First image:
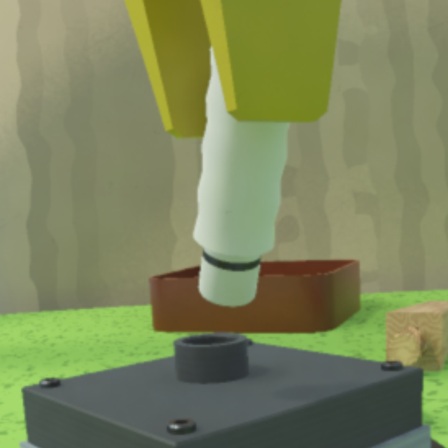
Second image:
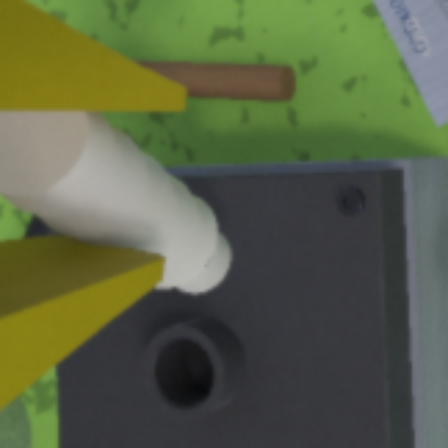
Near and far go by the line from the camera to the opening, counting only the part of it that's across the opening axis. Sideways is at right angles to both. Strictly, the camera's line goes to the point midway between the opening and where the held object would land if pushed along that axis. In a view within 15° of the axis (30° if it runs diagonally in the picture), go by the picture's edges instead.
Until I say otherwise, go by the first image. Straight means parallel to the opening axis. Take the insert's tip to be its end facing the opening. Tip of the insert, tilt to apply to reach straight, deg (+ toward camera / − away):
22.5°

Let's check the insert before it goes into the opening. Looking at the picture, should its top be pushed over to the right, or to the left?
Left

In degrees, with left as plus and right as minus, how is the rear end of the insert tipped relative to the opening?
-9.4°

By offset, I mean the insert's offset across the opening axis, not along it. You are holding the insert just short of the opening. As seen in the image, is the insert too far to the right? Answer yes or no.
Yes

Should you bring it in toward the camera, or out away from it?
Out away from it
